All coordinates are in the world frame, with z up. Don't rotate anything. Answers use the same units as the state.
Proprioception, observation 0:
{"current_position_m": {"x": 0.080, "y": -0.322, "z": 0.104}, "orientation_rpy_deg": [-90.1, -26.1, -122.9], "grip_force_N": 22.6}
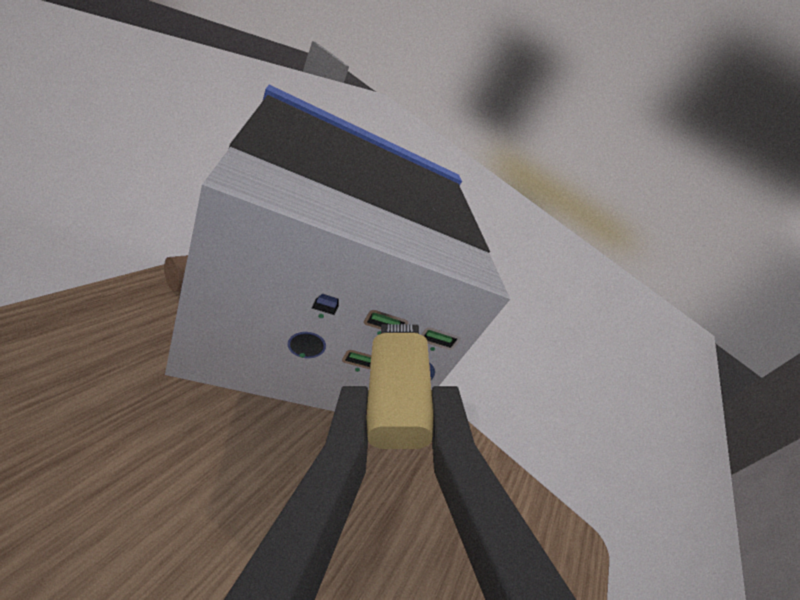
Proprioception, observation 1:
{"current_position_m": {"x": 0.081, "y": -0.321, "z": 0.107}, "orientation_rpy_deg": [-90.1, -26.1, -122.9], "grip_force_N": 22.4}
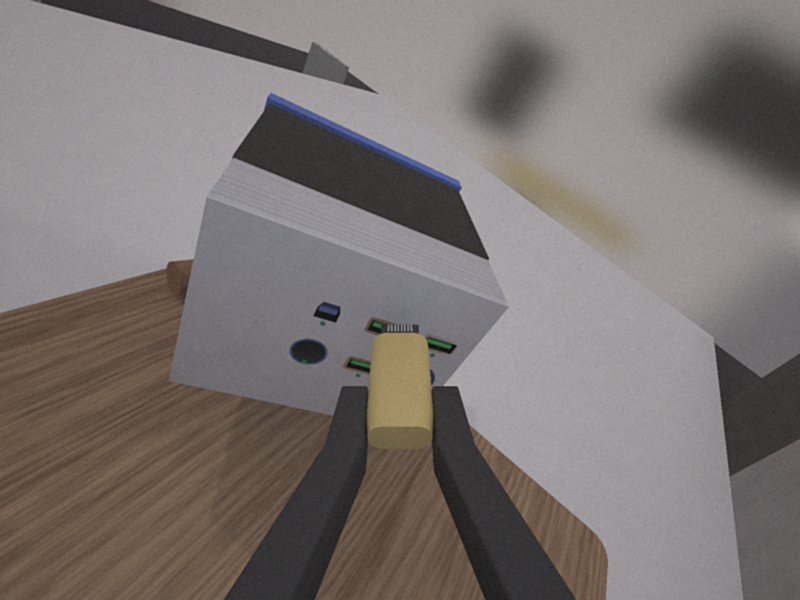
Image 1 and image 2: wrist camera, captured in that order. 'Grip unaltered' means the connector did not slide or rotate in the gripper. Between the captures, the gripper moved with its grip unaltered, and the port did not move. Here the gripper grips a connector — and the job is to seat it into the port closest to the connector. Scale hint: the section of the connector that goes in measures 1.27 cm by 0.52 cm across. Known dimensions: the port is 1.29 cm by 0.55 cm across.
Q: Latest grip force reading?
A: 22.4 N
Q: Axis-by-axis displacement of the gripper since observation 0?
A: {"x": 0.001, "y": 0.001, "z": 0.003}
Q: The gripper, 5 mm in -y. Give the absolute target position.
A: {"x": 0.081, "y": -0.326, "z": 0.107}
